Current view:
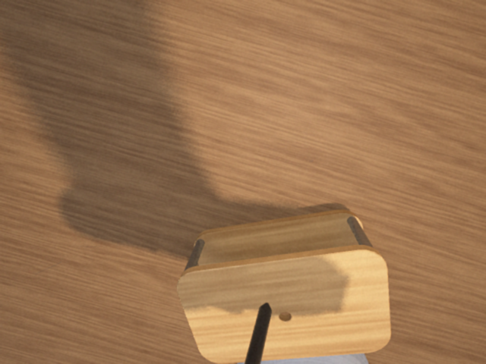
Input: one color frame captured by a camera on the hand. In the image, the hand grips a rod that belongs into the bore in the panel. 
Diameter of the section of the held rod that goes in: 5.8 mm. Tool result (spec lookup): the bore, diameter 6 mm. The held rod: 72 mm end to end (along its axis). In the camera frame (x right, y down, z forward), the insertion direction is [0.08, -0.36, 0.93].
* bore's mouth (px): [285, 317]
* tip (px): [266, 304]
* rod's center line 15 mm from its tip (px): [259, 332]
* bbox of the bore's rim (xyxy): [278, 312, 291, 321]
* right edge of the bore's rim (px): [291, 317]
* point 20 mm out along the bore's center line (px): [287, 356]
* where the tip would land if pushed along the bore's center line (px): [267, 294]
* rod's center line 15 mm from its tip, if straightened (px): [266, 332]
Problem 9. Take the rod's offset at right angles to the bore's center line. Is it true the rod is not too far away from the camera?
Yes
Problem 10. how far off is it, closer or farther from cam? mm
closer, 13.9 mm
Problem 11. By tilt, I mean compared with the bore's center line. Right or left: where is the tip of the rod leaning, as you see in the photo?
right
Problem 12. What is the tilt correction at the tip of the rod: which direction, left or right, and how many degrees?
Left, 10°
